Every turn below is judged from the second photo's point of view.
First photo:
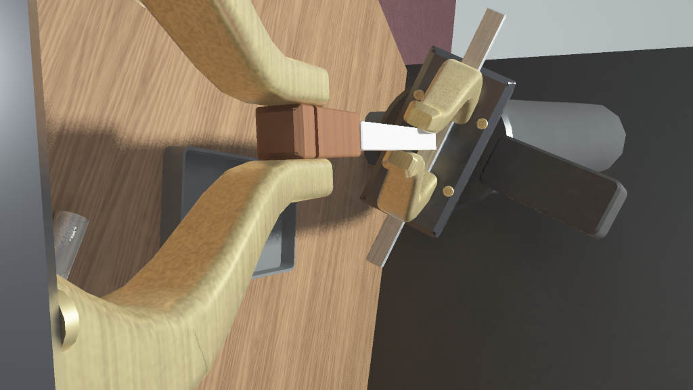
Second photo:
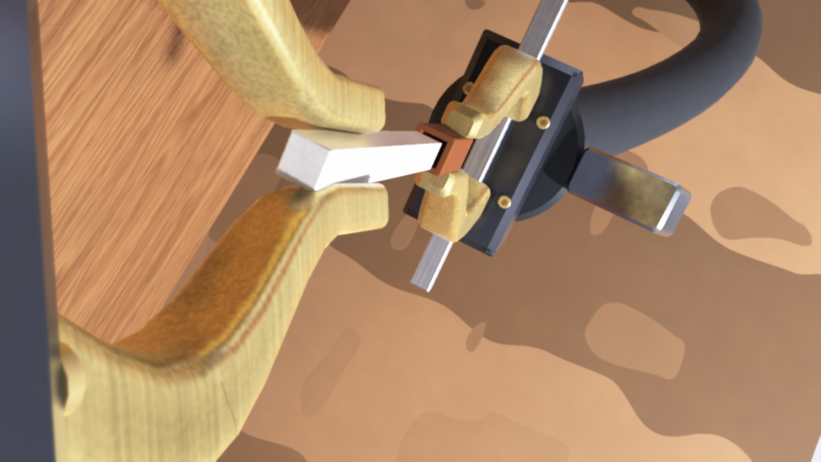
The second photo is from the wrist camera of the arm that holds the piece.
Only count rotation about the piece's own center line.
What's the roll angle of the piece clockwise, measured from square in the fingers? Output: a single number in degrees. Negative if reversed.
28
